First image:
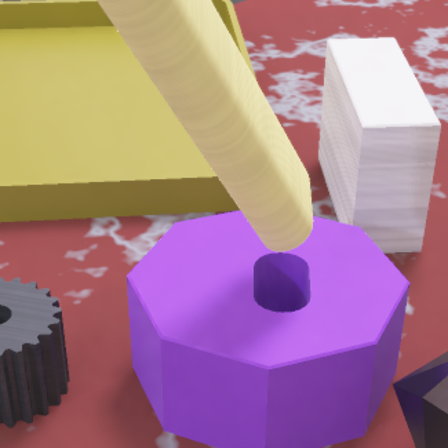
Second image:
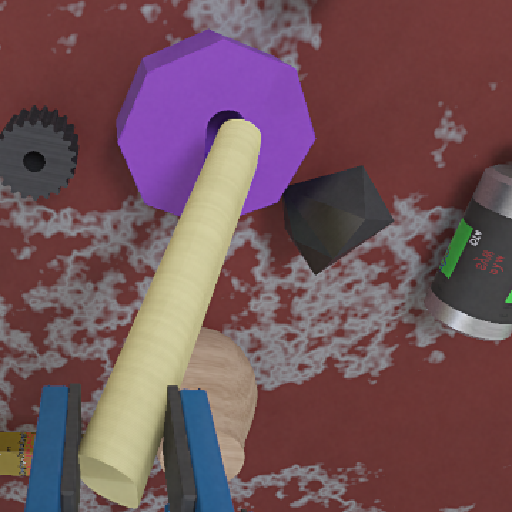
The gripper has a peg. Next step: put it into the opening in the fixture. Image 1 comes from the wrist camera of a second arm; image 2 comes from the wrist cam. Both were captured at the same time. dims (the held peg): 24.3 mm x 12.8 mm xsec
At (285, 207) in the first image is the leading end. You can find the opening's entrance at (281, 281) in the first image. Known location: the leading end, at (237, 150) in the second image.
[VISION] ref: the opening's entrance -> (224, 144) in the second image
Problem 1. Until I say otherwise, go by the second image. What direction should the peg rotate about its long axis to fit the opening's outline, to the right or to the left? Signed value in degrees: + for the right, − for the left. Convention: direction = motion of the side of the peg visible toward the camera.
-1
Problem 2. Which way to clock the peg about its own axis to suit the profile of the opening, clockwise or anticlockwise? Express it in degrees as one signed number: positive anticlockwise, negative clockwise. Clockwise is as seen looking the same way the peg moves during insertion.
1
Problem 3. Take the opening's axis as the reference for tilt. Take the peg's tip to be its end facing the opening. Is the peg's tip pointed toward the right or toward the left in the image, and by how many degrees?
Toward the right, 22°
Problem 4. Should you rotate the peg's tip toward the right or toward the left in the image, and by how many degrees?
Toward the left, 22°
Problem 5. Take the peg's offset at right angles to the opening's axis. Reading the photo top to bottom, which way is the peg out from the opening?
Toward the top
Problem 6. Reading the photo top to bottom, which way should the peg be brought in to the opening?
Toward the bottom
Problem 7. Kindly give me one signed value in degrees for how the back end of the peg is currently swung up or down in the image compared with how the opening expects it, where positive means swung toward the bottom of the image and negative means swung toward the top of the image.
+22°
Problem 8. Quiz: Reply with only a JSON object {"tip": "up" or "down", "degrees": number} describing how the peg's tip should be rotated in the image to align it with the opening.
{"tip": "down", "degrees": 22}
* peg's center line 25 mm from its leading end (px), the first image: (243, 140)
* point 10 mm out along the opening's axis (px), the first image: (283, 245)
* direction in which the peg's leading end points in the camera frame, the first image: [0.39, 0.41, 0.82]
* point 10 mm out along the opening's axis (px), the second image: (231, 154)
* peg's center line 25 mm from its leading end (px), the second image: (216, 204)
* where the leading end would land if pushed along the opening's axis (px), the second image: (225, 133)
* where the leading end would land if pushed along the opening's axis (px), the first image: (281, 271)
